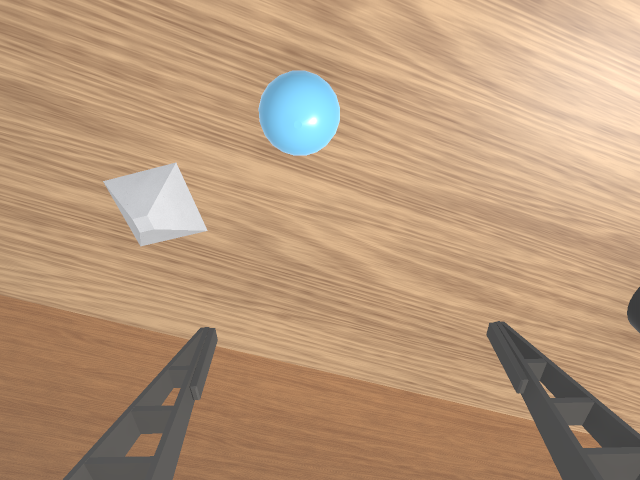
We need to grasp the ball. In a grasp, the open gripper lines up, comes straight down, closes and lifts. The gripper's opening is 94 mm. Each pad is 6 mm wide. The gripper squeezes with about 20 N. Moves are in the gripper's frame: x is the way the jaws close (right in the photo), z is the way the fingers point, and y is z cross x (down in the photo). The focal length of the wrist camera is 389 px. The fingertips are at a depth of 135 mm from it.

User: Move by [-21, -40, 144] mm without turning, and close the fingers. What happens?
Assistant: It's held firmly, and lifts cleanly.

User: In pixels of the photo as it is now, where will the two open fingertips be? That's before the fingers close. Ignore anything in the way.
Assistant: [224, 117] and [377, 114]

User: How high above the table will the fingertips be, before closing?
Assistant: 30 mm

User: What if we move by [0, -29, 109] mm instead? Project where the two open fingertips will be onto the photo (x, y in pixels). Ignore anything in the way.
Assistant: [252, 151] and [423, 147]
